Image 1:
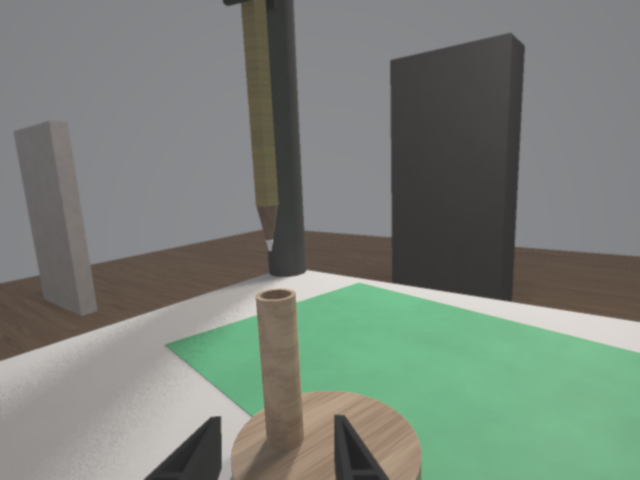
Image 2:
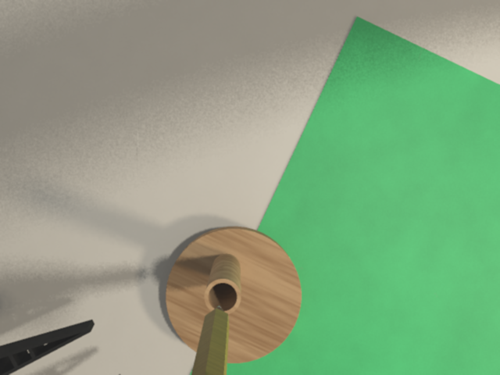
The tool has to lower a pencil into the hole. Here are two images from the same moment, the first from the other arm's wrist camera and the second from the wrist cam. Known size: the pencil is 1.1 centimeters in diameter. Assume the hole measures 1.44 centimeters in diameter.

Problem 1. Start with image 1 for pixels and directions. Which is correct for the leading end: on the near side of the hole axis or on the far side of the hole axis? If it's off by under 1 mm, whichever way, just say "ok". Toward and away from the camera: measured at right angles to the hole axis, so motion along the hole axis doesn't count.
ok
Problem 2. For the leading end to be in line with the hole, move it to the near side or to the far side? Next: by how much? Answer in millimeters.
Far side, 0.4 mm
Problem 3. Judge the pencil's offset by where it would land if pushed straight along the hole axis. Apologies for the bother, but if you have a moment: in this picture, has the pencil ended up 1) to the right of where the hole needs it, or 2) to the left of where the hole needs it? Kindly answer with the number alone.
2
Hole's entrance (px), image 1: (275, 294)
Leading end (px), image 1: (270, 250)
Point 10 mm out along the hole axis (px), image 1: (274, 273)
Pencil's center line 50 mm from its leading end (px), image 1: (262, 134)
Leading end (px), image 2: (219, 307)
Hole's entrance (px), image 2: (222, 297)
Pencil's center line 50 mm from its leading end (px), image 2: (213, 347)
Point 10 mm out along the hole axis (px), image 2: (222, 302)
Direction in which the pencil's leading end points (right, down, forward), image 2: [-0.02, -0.03, 1.00]
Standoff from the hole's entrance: 20.6 mm
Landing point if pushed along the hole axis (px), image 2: (220, 295)
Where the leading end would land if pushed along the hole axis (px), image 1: (273, 294)
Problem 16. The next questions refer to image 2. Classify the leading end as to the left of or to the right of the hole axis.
Left
